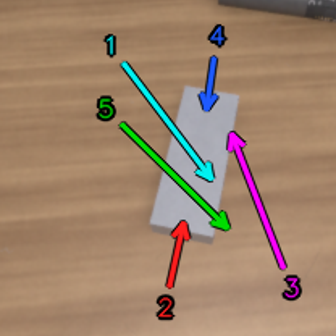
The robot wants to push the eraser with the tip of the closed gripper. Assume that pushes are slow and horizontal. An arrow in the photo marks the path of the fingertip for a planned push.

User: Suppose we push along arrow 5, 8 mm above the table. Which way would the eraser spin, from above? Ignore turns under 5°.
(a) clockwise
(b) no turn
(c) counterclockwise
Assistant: c
